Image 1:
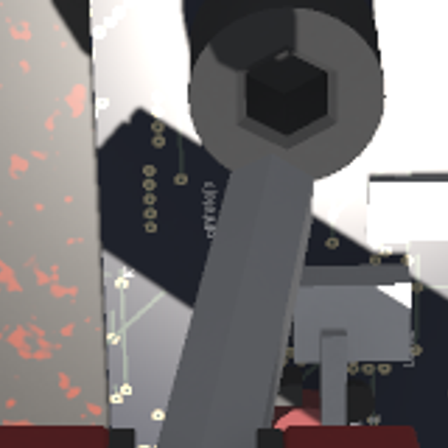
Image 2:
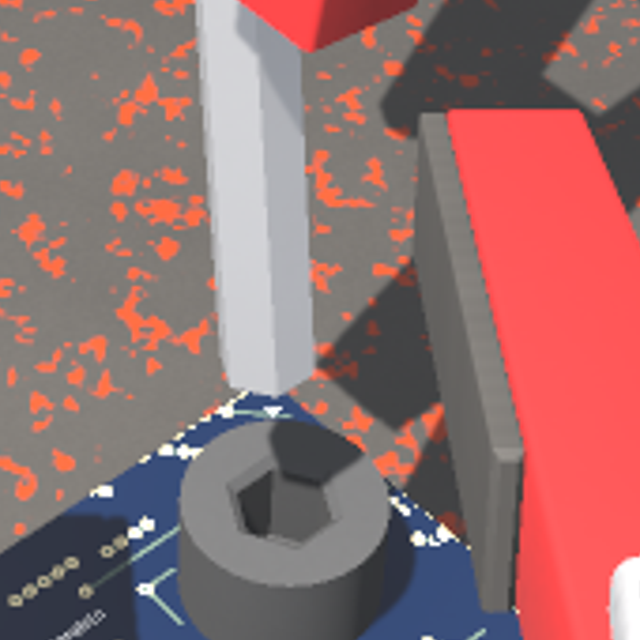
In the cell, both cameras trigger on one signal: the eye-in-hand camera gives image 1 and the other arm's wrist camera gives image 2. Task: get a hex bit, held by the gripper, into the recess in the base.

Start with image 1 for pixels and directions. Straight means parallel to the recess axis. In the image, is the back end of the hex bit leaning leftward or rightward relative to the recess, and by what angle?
Leftward, 7°
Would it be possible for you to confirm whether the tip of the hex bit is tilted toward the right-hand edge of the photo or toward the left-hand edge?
It is tilted toward the right-hand edge.
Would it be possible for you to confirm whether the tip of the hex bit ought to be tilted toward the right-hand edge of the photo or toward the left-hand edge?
It ought to be tilted toward the left-hand edge.
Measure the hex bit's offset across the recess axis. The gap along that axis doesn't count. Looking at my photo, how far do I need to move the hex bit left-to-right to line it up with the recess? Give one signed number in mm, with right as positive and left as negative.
+2 mm
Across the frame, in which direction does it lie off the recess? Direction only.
left
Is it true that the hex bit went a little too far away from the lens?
Yes
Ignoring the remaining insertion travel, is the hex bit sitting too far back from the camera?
Yes.
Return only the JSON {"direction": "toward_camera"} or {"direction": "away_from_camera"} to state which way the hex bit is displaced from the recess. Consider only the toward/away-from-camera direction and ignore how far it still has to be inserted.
{"direction": "away_from_camera"}
